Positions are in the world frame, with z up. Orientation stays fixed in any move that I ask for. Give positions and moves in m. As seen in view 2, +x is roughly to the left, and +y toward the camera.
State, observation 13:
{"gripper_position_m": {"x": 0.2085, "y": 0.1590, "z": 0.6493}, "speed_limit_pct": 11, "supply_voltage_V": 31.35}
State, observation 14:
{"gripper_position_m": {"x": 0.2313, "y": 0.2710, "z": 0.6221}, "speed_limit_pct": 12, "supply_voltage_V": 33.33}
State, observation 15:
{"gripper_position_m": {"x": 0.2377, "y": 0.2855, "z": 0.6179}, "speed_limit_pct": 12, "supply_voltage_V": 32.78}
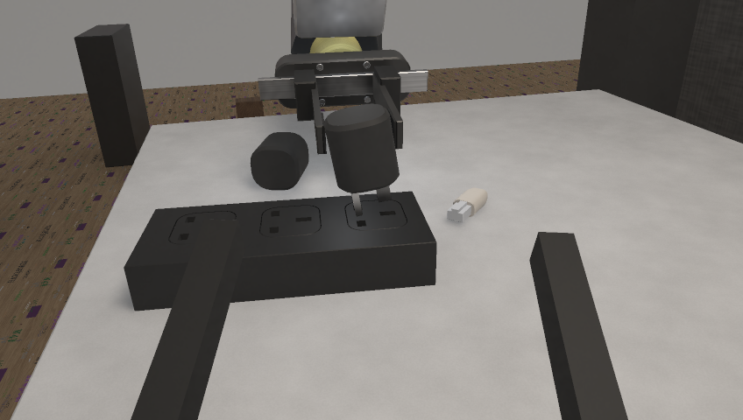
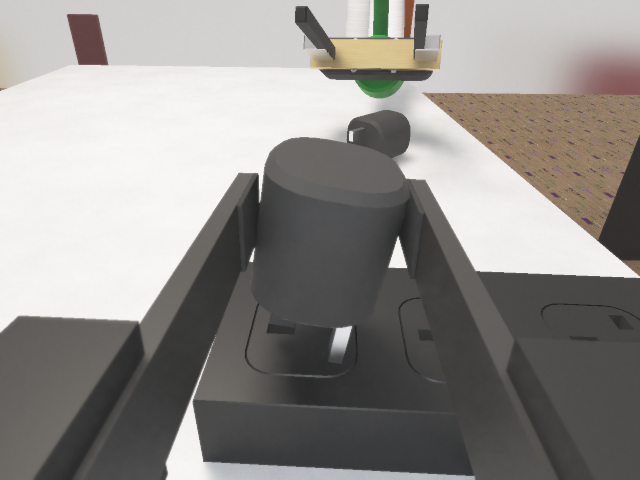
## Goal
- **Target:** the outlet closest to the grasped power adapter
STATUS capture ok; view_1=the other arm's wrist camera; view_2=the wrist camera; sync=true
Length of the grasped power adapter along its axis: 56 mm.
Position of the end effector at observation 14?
{"x": 0.2313, "y": 0.2710, "z": 0.6221}
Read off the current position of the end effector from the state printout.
{"x": 0.2377, "y": 0.2855, "z": 0.6179}
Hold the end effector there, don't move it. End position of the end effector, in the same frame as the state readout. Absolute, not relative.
{"x": 0.2377, "y": 0.2855, "z": 0.6179}
